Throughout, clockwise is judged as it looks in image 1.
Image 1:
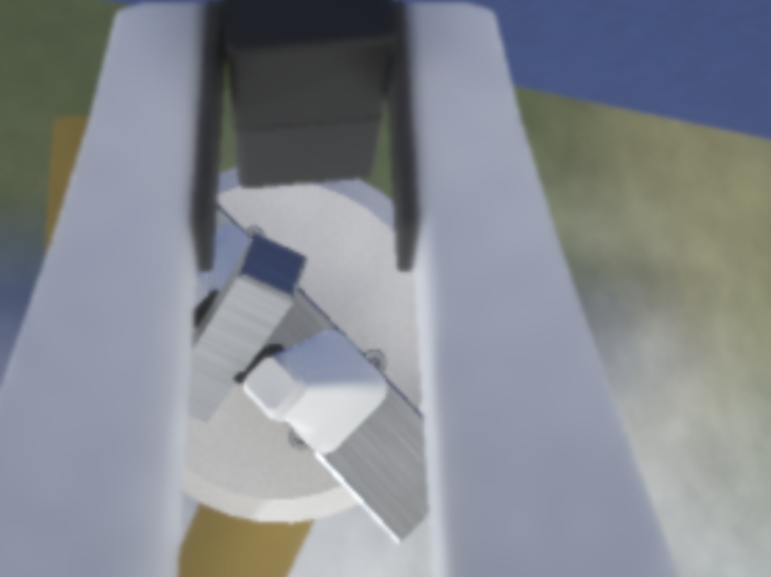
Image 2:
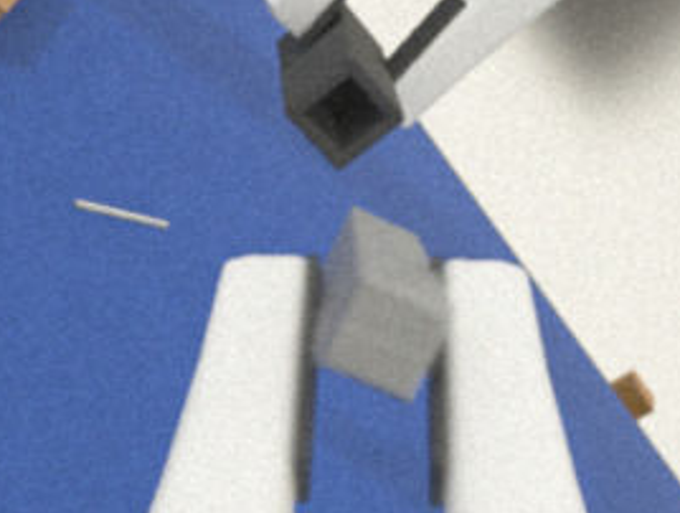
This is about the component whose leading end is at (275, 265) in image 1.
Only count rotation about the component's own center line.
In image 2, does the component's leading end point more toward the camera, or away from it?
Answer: Away
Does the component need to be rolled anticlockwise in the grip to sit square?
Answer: No
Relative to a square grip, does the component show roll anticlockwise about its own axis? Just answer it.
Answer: Yes
